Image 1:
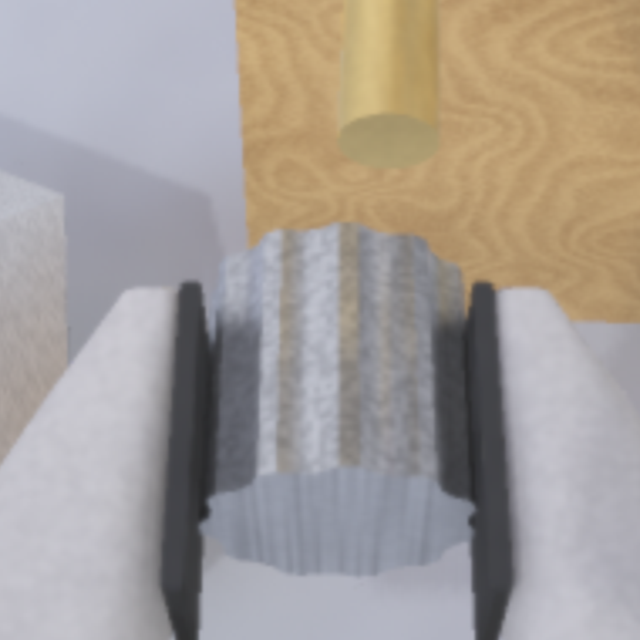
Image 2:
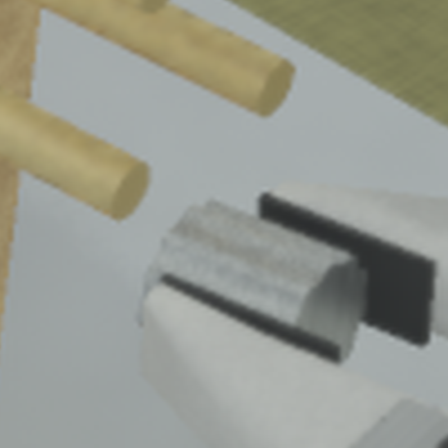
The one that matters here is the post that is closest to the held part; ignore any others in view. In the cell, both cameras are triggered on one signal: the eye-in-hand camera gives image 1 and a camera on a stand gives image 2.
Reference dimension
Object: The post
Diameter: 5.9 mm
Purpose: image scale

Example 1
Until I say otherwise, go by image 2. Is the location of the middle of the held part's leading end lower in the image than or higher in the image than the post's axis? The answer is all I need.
Lower
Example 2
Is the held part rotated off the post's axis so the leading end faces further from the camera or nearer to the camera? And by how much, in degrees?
Further, 2°
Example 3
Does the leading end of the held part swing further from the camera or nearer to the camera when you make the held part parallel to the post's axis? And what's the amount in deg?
Nearer, 2°
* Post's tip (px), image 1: [388, 141]
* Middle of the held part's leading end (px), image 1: [338, 294]
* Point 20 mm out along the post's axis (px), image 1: [381, 468]
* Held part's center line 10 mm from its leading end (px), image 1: [338, 451]
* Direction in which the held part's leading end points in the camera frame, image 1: [0.00, -0.70, 0.71]
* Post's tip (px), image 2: [131, 191]
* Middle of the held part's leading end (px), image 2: [183, 274]
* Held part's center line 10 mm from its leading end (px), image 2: [280, 315]
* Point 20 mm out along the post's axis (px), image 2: [317, 289]
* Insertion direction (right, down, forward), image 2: [-0.70, -0.43, 0.57]
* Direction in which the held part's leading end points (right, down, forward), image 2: [-0.73, -0.34, 0.60]
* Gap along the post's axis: 8.1 mm
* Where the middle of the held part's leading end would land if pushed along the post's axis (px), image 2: [109, 235]
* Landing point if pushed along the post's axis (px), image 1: [343, 173]
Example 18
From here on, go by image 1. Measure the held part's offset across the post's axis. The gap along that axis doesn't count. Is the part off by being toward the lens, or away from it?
Away from the lens, 3.6 mm.
